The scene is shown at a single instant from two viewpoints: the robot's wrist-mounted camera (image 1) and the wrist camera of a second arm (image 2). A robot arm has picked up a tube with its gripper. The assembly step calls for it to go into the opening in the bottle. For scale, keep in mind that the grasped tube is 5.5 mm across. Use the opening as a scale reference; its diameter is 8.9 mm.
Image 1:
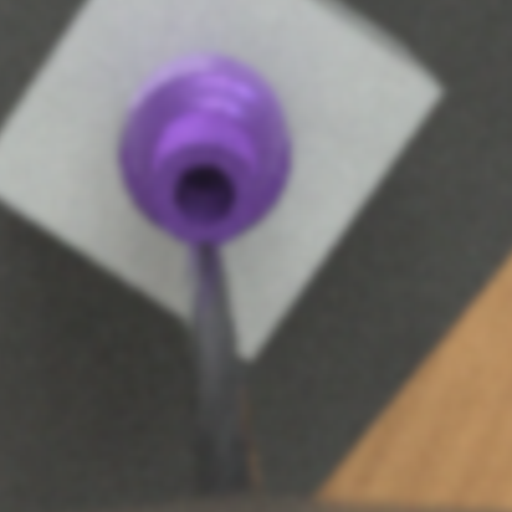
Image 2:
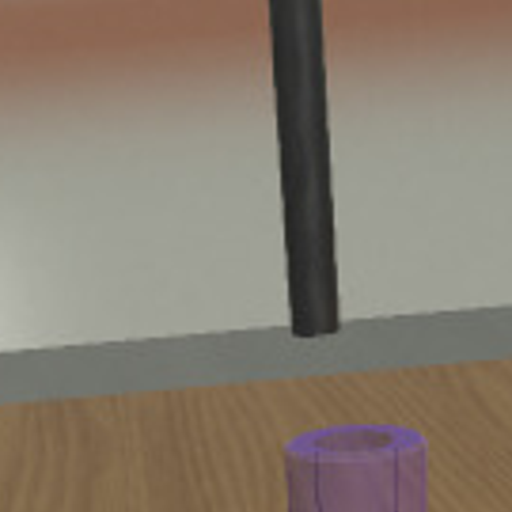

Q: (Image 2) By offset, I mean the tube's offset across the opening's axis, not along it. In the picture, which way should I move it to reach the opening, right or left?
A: right

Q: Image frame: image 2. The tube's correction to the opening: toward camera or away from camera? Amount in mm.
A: Toward camera, 6.2 mm.

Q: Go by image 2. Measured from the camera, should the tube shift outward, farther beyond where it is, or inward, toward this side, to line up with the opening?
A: Inward

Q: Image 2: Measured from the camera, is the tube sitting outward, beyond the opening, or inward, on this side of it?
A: Outward
